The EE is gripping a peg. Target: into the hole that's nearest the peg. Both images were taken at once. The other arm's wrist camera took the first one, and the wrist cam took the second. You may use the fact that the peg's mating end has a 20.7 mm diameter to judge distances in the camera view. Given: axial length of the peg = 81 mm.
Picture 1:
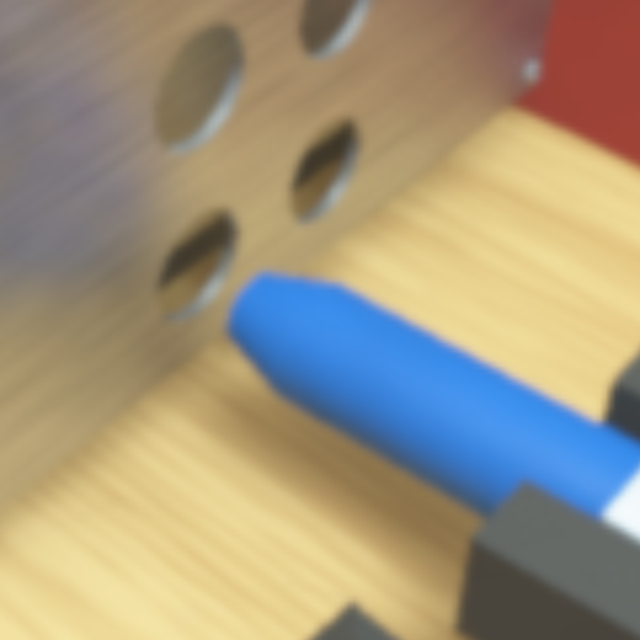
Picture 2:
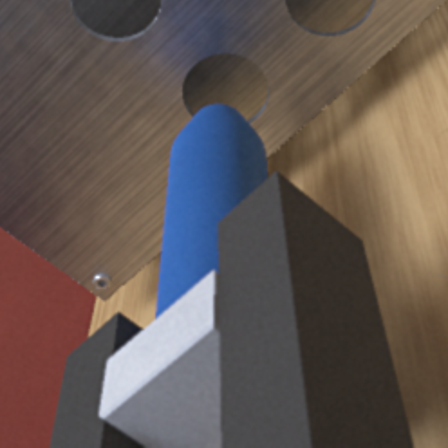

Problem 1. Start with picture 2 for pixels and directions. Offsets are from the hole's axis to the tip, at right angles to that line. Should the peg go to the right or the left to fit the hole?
It should go to the right.
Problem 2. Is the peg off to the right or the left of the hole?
It's off to the left.
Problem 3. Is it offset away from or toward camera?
Away
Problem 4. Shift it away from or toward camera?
Toward
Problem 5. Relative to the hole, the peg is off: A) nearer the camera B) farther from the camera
B
